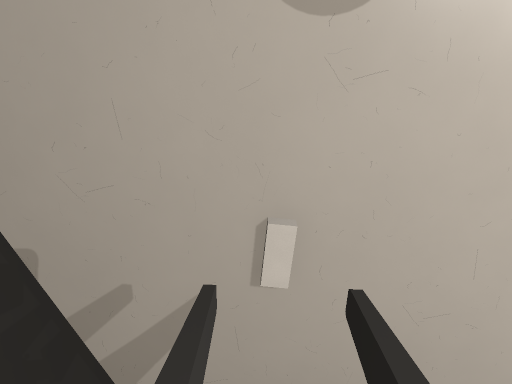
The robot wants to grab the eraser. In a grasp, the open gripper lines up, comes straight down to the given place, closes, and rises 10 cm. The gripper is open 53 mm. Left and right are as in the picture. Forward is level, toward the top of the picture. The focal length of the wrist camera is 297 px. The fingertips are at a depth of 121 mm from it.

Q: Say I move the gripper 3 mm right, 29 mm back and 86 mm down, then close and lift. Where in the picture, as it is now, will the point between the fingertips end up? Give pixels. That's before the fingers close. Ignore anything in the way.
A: (277, 252)

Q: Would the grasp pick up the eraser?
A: Yes
